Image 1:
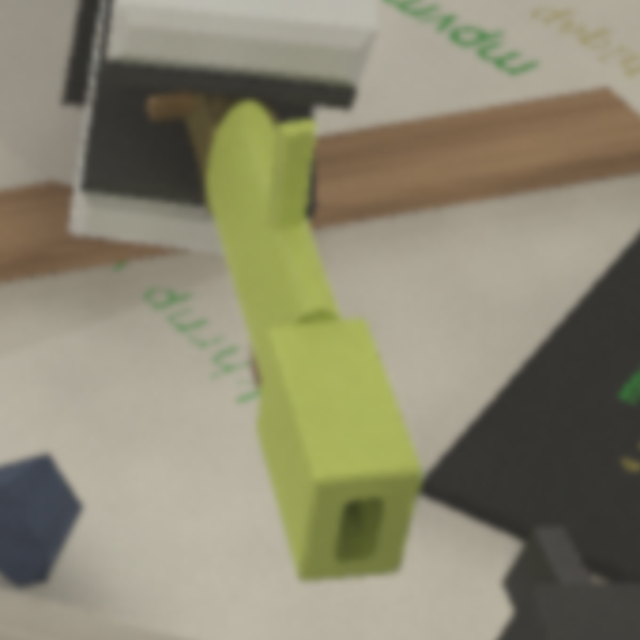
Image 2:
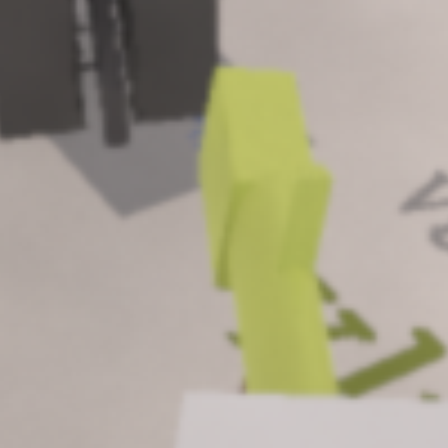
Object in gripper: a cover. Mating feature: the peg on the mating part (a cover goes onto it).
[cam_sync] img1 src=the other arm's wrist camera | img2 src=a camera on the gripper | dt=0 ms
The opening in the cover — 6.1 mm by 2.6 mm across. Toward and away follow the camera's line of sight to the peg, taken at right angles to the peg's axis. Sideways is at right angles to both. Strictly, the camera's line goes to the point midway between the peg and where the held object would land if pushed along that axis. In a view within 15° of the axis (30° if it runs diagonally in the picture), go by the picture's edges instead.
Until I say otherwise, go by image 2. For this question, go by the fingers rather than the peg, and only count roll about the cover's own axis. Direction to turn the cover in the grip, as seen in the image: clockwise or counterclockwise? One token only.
counterclockwise

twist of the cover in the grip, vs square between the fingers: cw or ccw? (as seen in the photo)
cw

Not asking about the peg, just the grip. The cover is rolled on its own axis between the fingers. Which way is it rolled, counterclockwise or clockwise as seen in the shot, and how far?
Clockwise, 11°

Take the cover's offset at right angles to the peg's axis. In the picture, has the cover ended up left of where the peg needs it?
No

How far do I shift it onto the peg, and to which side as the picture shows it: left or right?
10 mm to the left

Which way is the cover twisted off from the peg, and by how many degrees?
Clockwise, 11°

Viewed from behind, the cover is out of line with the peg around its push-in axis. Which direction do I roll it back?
Counterclockwise

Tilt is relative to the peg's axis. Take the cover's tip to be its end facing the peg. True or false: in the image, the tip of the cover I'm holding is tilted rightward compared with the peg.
True

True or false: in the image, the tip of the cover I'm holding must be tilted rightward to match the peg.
False
